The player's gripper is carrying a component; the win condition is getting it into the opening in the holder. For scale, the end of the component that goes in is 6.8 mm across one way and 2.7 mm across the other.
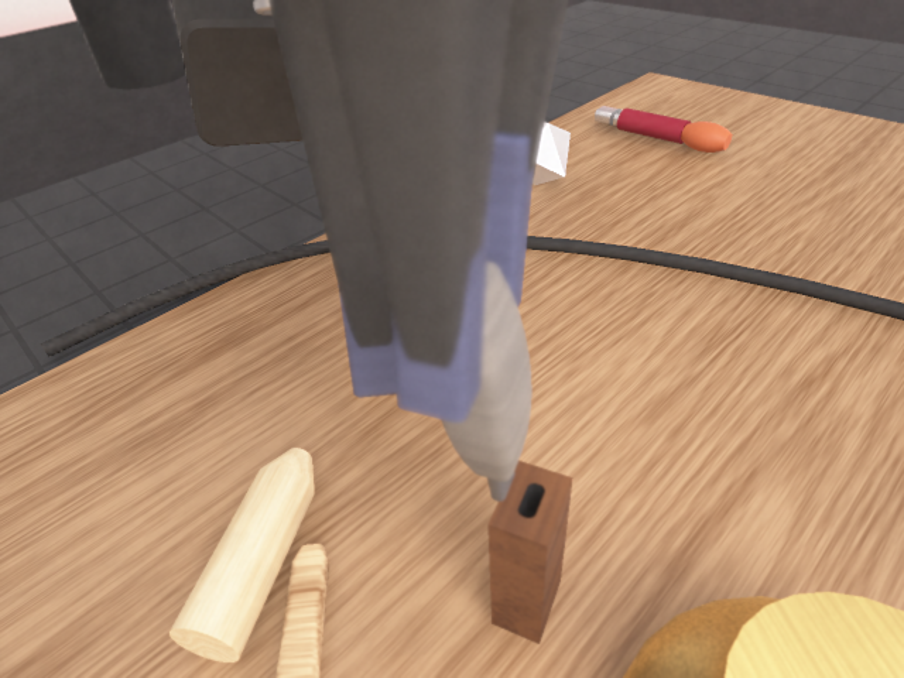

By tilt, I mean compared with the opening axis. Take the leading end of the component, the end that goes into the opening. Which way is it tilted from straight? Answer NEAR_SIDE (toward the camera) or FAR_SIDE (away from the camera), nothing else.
FAR_SIDE
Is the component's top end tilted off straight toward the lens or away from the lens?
Toward the lens, 6 degrees.
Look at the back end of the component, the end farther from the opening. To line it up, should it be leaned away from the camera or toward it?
Away
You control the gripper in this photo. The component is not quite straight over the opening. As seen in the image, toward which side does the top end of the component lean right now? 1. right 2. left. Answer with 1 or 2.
2
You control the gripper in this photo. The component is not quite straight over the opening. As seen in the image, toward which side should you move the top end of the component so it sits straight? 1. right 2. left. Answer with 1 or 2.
1
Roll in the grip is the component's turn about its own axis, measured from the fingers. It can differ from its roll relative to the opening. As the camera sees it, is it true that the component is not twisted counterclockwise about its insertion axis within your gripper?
Yes
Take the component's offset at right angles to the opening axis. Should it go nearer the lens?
Yes
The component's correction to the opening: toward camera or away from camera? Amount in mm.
Toward camera, 2 mm.
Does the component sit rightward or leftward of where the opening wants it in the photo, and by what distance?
Leftward, 5 mm
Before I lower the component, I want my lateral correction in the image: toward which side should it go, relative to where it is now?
The right.
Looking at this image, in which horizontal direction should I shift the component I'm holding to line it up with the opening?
To the right.
